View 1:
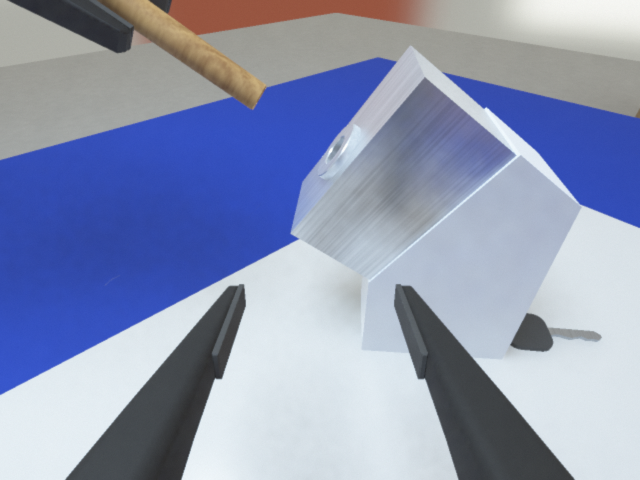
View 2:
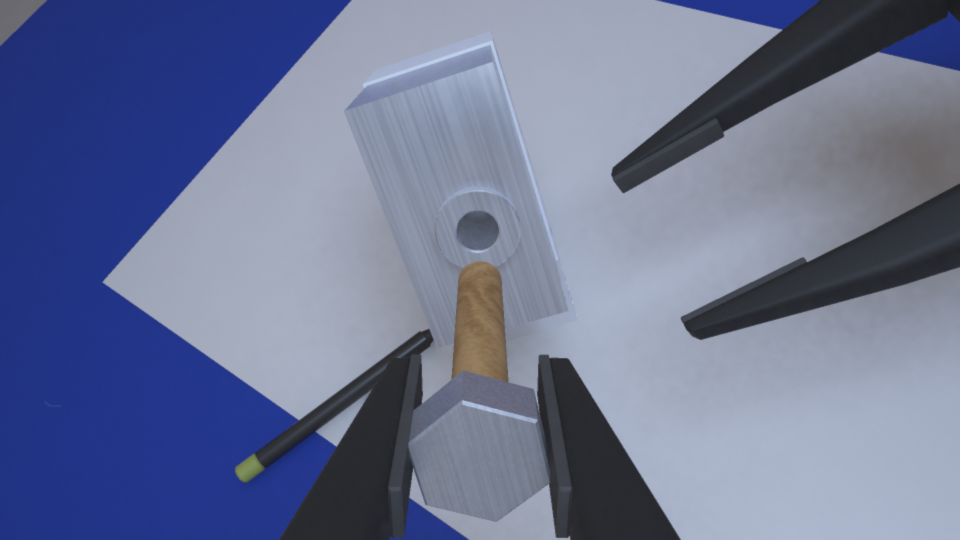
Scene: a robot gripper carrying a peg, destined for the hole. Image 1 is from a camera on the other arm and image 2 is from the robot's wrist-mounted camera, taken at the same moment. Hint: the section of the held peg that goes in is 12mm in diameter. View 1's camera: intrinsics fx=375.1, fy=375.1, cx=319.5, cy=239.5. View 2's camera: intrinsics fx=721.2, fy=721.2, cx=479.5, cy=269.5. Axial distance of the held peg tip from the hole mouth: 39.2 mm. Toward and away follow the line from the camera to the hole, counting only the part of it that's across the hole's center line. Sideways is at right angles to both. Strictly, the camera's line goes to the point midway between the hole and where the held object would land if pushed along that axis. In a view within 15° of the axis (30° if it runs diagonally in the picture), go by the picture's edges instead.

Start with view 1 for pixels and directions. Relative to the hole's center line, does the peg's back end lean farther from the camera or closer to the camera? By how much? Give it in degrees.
0 deg

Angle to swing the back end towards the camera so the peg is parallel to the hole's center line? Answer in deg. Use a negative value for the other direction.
0
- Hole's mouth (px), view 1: x=334, y=149
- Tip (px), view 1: x=260, y=98
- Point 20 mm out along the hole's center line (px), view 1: x=298, y=123
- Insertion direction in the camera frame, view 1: [0.82, 0.49, 0.31]
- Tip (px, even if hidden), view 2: x=479, y=280
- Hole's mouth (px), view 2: x=477, y=231
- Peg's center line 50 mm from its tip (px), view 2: x=479, y=376
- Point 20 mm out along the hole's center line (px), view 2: x=477, y=254
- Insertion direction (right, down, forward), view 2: [0.00, -0.39, 0.92]
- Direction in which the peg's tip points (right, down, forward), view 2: [0.00, -0.39, 0.92]
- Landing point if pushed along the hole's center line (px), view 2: x=479, y=231
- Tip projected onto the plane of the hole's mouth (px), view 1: x=334, y=150
